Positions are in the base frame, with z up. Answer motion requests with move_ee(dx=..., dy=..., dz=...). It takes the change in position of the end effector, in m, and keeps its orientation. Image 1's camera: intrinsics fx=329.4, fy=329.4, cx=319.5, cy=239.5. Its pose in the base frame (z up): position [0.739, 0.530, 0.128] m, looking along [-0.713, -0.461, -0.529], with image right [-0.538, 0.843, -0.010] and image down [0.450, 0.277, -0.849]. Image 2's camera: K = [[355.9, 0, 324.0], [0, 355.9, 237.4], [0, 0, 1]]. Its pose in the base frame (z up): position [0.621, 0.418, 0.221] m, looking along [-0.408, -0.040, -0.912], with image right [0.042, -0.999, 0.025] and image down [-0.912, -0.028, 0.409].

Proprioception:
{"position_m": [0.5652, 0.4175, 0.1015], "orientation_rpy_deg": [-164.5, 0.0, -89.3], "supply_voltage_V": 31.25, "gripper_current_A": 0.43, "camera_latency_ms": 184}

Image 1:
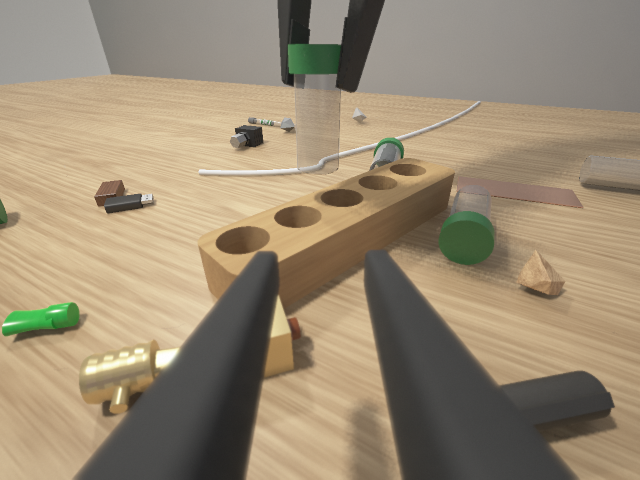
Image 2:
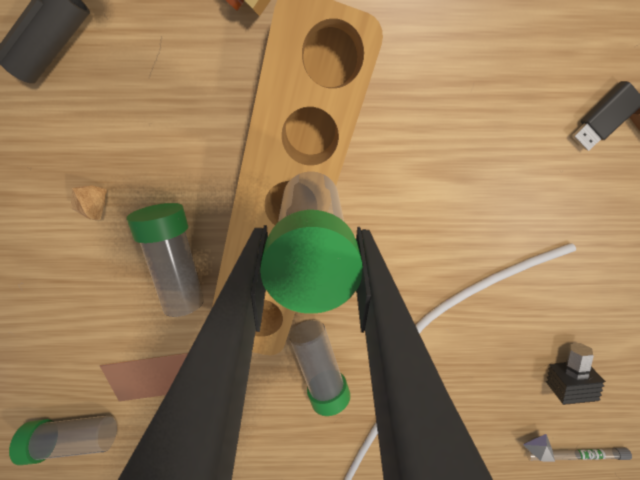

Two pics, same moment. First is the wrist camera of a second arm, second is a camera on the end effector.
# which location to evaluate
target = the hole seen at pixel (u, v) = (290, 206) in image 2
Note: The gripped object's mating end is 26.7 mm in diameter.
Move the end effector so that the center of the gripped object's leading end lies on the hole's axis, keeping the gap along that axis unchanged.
move_ee(dx=-0.0128, dy=0.0111, dz=0.0000)
